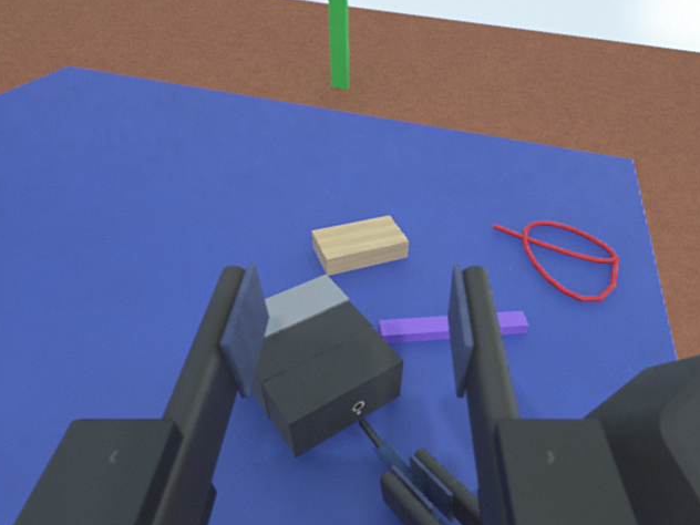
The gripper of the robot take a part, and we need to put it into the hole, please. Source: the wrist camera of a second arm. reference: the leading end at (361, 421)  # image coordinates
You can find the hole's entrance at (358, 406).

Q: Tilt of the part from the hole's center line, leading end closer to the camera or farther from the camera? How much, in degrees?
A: farther, 1°
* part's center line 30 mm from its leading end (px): (398, 467)
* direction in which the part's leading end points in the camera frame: [-0.60, -0.58, 0.55]
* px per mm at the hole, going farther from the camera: 0.9
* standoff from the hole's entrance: 5.9 mm
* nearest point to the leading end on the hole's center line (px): (365, 414)
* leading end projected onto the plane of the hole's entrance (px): (354, 412)
